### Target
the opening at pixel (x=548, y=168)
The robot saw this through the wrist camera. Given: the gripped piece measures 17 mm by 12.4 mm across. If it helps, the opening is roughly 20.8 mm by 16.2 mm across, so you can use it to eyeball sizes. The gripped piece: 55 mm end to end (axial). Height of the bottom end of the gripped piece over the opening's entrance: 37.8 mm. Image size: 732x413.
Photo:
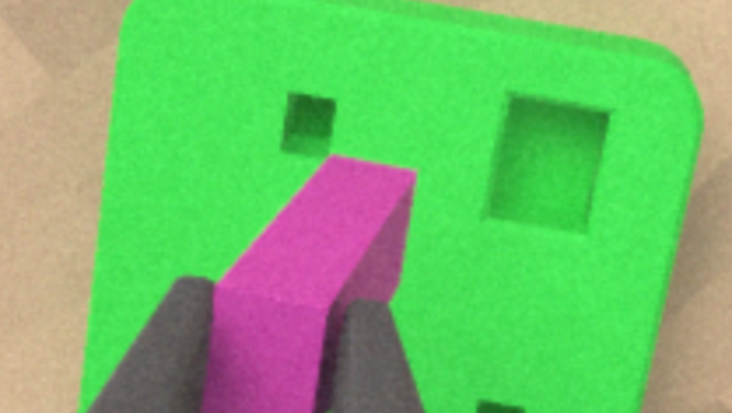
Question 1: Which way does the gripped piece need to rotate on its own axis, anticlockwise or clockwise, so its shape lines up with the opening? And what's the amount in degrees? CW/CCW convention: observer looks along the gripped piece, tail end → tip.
1° clockwise
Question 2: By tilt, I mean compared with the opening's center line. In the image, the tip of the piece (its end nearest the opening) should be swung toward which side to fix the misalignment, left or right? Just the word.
left
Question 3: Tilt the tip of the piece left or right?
Left
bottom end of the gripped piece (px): [366, 219]
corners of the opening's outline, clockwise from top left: [510, 98], [611, 115], [585, 237], [487, 219]
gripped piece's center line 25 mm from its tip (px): [325, 277]
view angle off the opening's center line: 16°
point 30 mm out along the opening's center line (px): [550, 226]
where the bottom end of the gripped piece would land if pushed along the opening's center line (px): [389, 147]
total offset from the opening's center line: 25.9 mm
